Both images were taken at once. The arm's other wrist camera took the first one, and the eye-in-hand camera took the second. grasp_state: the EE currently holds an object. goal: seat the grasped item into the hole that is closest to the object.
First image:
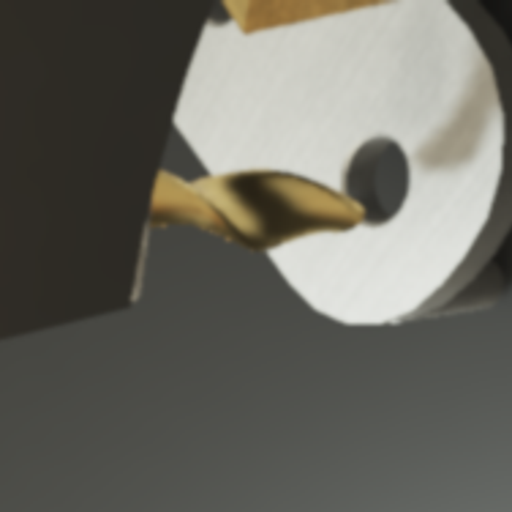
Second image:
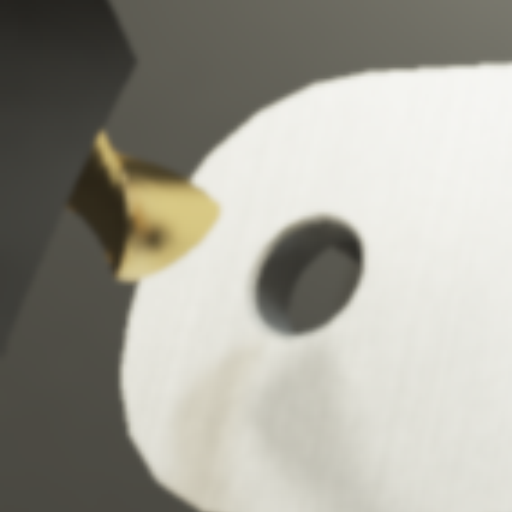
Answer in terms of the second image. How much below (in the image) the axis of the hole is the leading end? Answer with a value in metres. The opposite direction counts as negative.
0.002

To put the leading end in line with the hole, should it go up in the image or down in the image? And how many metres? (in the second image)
up, 0.002 m

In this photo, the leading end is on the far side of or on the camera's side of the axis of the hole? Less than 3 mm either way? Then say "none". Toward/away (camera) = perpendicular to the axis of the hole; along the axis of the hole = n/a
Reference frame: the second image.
far side

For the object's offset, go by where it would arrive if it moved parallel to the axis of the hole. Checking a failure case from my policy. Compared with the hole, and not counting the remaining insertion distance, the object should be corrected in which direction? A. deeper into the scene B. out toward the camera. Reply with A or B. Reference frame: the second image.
B

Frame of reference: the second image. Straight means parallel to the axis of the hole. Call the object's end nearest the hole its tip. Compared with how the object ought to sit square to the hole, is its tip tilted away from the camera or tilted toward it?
Away from the camera

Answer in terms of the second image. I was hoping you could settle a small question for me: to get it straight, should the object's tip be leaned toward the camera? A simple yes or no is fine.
Yes
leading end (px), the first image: (337, 215)
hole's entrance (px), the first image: (374, 180)
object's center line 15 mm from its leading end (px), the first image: (204, 207)
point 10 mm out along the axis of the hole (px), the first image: (300, 186)
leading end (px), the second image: (171, 240)
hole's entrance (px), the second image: (305, 275)
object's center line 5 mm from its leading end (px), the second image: (132, 214)
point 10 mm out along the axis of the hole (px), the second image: (216, 226)
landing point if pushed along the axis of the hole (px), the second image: (249, 280)
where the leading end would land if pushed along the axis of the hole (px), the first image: (399, 209)

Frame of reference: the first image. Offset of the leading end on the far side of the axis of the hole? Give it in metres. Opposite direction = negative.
-0.003

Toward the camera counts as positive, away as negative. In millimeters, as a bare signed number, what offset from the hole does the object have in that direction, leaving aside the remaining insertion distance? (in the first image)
3
